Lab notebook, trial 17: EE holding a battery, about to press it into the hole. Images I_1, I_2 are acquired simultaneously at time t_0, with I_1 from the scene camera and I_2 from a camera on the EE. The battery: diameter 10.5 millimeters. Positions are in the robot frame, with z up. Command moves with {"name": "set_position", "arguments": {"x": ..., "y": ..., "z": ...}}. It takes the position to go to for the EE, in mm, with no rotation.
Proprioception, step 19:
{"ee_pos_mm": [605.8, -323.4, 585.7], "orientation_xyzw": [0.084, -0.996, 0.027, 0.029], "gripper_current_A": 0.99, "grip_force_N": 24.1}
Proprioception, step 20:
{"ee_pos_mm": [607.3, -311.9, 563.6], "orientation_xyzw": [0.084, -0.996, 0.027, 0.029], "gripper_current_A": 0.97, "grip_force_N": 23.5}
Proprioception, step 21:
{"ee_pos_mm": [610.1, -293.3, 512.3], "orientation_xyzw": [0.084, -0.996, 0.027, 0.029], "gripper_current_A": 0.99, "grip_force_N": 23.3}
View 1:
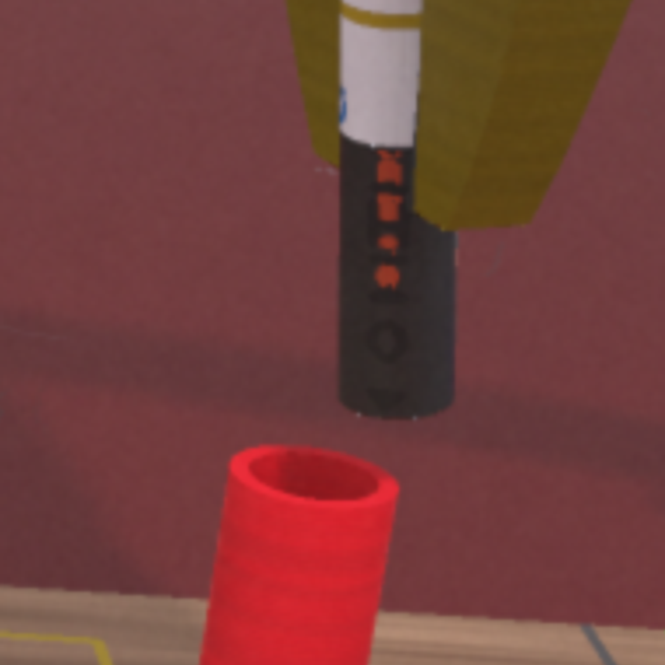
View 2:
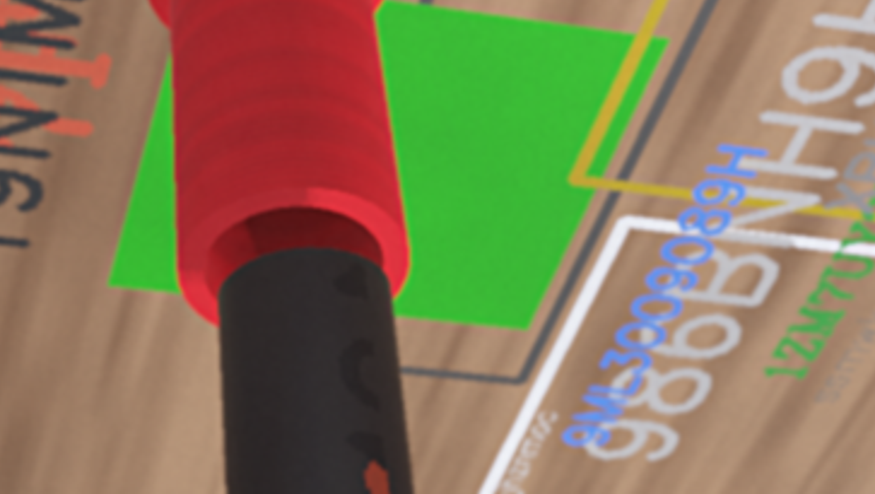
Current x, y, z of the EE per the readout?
[610.1, -293.3, 512.3]

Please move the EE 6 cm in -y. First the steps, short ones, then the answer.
Now at [610.1, -293.3, 512.3]
Move by [0.0, -60.0, 0.0]
x: 610.1 + 0.0 = 610.1
y: -293.3 - 60.0 = -353.3
z: 512.3 + 0.0 = 512.3
Answer: {"name": "set_position", "arguments": {"x": 610.1, "y": -353.3, "z": 512.3}}

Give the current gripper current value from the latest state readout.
0.99 A
